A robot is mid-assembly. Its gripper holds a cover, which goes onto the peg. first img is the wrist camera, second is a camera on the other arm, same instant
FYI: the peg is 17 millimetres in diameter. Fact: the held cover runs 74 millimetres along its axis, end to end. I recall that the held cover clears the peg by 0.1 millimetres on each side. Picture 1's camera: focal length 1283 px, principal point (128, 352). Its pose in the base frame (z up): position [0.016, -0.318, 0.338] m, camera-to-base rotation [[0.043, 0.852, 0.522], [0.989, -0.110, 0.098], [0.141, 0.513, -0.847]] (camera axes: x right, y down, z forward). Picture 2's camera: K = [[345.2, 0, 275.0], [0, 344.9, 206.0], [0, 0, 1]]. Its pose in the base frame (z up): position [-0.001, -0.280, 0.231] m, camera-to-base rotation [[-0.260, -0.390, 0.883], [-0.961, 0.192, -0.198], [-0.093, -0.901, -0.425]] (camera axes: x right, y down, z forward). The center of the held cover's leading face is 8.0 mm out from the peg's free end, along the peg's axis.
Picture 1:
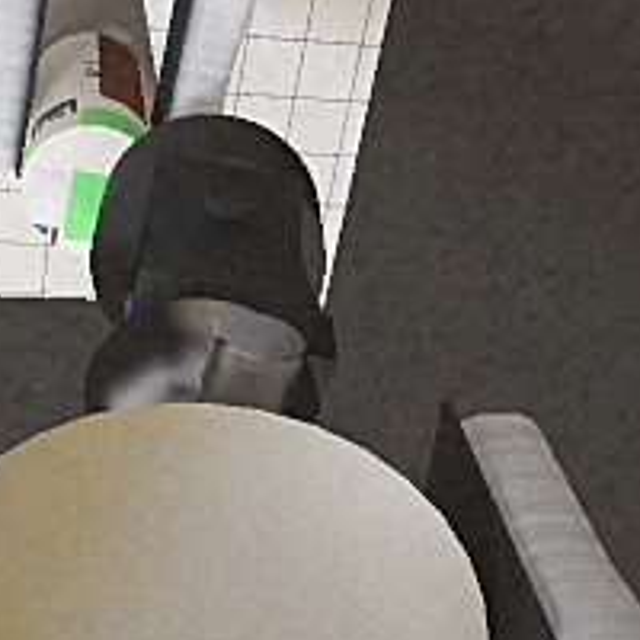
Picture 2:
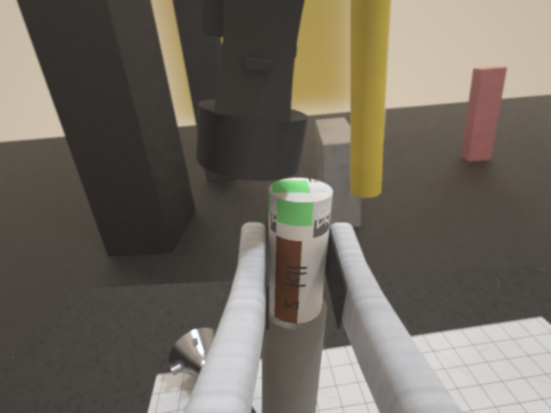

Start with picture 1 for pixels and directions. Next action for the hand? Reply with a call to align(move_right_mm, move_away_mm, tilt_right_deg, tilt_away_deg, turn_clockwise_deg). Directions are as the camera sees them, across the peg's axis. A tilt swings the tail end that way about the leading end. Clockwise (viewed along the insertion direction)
align(-13.9, -1.6, 6, 1, 0)
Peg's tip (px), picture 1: (90, 192)
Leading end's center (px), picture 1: (209, 217)
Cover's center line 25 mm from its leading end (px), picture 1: (204, 318)
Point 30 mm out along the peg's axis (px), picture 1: (91, 307)
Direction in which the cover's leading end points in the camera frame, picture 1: [0.08, -0.49, 0.87]
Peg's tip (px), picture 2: (300, 189)
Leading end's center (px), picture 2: (248, 163)
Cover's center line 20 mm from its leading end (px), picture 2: (256, 78)
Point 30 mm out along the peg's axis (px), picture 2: (307, 69)
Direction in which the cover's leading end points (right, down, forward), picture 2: [-0.13, 0.91, 0.40]
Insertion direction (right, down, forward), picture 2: [-0.02, 0.91, 0.42]
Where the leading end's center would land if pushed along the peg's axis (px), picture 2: (249, 192)
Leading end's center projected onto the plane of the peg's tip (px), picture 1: (204, 190)
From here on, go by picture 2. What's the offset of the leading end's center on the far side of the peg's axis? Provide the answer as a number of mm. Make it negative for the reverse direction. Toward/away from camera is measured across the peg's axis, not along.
-3.1
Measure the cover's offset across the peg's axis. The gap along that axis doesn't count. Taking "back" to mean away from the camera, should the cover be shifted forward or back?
back
